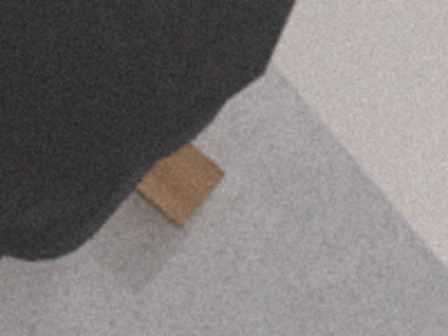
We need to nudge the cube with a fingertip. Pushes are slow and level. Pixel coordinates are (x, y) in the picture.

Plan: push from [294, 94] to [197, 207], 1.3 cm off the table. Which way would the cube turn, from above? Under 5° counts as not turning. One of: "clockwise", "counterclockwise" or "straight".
clockwise
